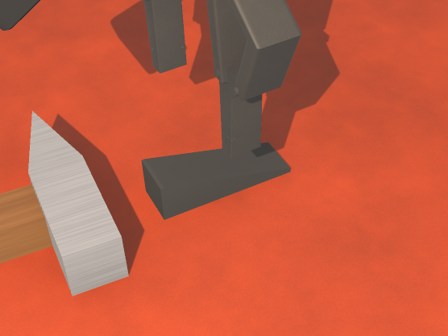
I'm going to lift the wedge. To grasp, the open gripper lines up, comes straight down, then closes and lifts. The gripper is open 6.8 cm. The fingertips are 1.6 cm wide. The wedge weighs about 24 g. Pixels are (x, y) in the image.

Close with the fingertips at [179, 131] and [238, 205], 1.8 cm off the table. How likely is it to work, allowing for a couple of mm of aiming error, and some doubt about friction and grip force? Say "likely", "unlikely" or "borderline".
borderline
